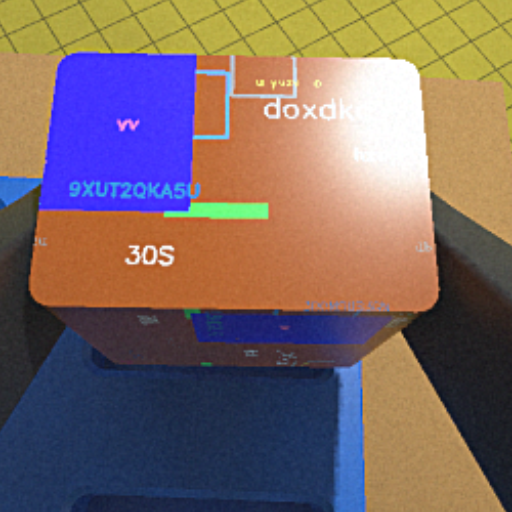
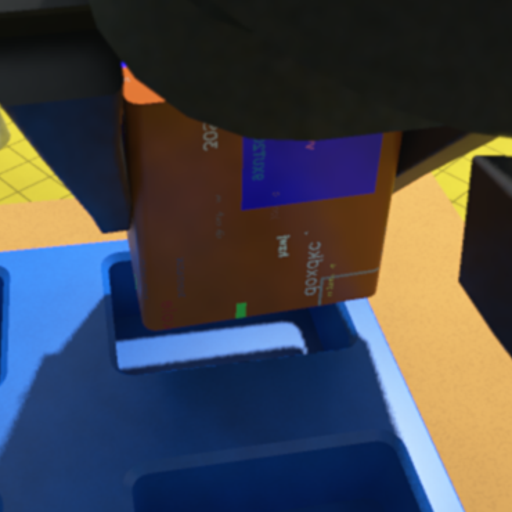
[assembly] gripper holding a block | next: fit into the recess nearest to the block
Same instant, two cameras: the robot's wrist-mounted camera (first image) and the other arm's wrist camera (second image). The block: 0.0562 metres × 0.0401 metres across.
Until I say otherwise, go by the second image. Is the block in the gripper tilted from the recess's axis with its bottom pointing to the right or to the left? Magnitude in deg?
1° right

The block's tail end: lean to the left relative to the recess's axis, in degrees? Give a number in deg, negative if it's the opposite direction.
+1

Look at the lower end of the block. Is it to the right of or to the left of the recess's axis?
right

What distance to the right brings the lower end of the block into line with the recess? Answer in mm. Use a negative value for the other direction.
-5

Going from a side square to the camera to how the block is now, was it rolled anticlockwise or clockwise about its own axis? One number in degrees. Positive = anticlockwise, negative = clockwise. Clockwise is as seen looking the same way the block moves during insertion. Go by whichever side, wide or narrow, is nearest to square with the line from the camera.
+14

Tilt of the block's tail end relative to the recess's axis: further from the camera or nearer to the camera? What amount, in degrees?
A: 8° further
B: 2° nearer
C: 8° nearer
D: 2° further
B

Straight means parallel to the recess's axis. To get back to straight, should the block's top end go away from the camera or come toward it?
Away

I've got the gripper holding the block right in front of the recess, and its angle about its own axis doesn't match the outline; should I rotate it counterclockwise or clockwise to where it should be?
Rotate it 2° clockwise.

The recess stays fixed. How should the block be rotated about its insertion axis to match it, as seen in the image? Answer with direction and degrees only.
clockwise 2 degrees
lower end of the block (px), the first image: (235, 277)
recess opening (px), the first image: (213, 289)
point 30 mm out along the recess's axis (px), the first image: (213, 250)
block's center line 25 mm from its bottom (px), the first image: (235, 245)
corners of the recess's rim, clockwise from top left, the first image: (108, 207), (326, 218), (327, 378), (87, 367)
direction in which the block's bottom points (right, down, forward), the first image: [-0.02, 0.35, 0.93]
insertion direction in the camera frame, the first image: [-0.05, 0.39, 0.92]
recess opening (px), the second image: (224, 297)
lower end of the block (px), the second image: (245, 255)
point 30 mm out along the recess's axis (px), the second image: (226, 205)
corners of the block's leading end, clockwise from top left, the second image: (123, 219), (329, 192), (380, 295), (144, 332)
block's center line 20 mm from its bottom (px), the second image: (247, 193)
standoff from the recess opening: 14 mm
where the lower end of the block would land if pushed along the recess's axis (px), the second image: (243, 297)
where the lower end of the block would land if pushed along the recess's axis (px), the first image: (233, 293)
